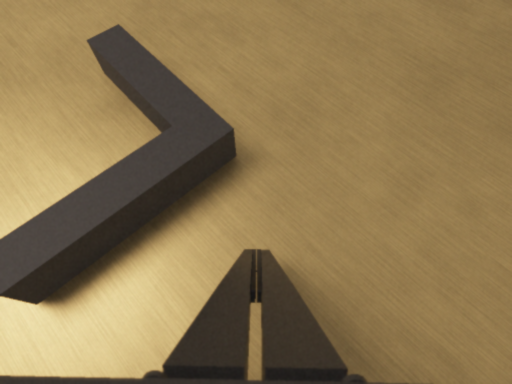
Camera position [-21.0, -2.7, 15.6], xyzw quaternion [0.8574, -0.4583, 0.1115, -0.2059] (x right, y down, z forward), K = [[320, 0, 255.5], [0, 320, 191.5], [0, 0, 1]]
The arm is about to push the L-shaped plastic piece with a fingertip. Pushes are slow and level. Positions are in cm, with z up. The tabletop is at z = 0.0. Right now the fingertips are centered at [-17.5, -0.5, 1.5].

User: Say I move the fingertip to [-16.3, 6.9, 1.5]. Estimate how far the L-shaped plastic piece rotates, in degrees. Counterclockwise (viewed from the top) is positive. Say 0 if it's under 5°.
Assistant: 0

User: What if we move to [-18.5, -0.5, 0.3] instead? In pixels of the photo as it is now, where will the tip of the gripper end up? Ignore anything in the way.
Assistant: [245, 277]

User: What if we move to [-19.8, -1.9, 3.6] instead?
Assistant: [252, 310]

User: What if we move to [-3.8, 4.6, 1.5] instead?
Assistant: [307, 41]
